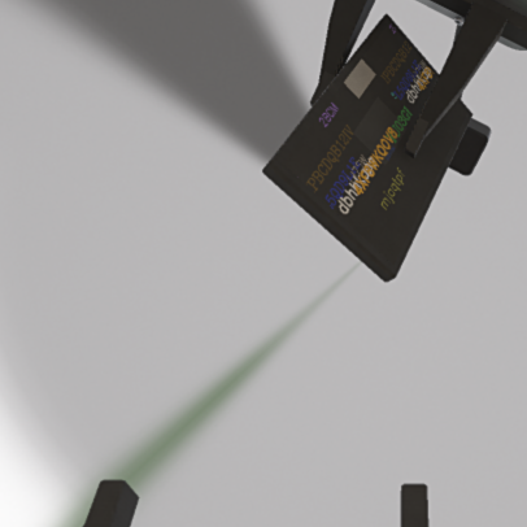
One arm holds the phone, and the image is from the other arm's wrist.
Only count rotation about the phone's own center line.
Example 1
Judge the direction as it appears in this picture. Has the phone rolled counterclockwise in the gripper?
no
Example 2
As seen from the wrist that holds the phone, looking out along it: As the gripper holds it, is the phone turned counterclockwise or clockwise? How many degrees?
25 degrees counterclockwise
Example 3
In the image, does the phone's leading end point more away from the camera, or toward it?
toward
